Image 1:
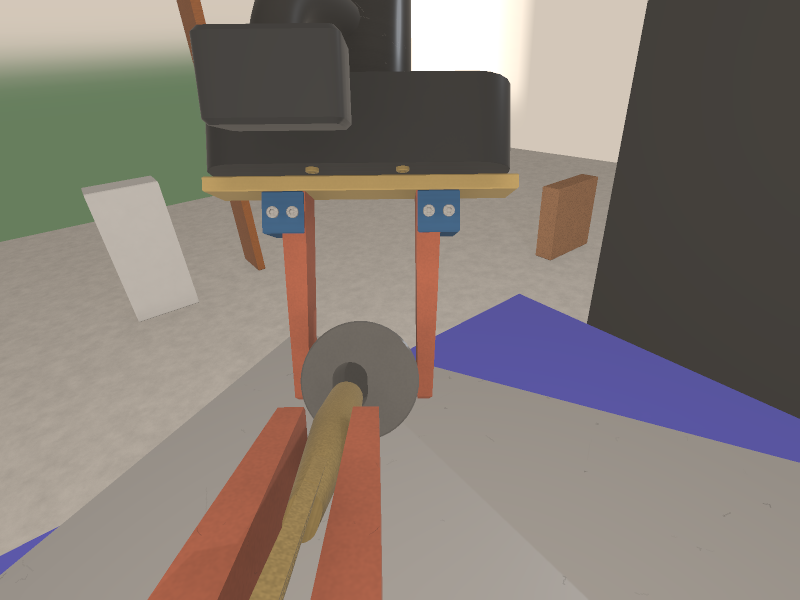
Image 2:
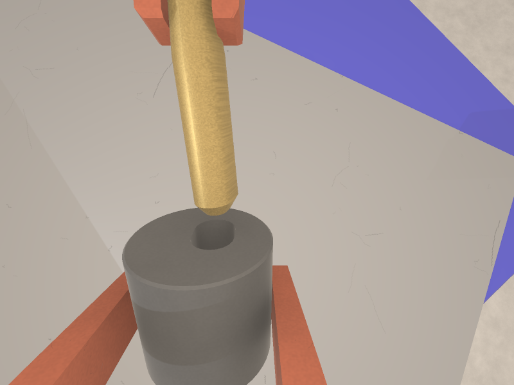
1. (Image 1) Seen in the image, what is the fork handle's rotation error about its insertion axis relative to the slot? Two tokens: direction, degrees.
clockwise 18
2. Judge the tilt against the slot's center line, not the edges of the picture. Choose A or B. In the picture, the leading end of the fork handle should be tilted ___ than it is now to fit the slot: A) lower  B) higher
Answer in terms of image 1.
A
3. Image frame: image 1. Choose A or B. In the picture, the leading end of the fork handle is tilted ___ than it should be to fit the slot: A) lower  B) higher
B
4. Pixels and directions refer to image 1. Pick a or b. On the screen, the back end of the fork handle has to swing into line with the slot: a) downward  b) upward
b
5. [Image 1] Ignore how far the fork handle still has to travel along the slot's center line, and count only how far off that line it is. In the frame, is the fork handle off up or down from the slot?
down
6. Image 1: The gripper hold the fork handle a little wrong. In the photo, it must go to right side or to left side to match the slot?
Right side
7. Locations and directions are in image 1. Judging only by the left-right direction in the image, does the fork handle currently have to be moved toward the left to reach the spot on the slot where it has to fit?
No
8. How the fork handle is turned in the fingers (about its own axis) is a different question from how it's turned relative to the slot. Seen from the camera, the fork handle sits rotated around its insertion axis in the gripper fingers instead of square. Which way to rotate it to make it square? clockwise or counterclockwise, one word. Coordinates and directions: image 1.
counterclockwise
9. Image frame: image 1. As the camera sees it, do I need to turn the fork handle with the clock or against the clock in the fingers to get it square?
against
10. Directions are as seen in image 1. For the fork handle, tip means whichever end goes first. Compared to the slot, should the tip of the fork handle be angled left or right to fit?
Right.
